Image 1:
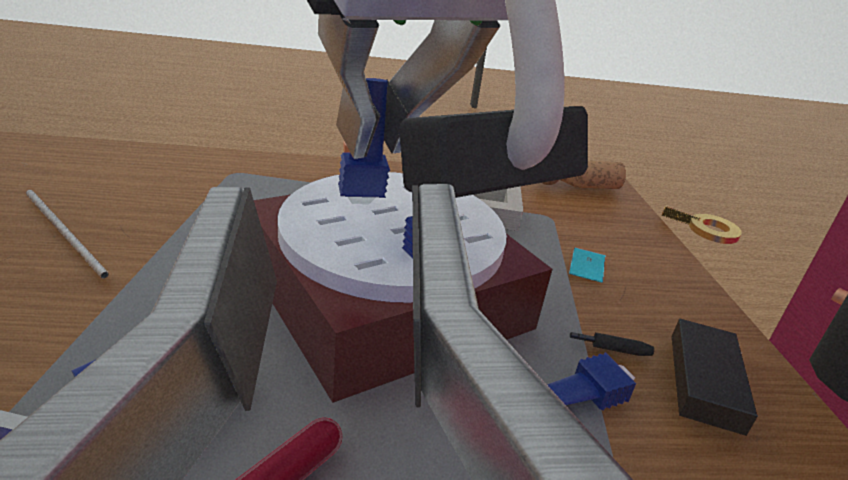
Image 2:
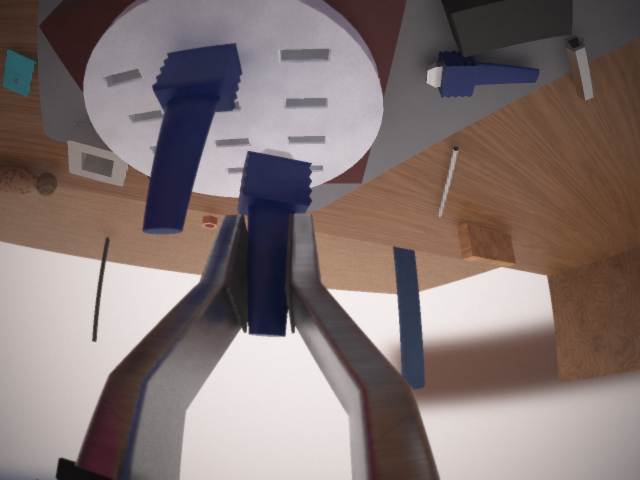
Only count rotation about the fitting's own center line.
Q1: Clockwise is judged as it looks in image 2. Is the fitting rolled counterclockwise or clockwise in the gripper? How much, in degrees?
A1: Clockwise, 19 degrees
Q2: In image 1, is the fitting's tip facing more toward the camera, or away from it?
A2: Away
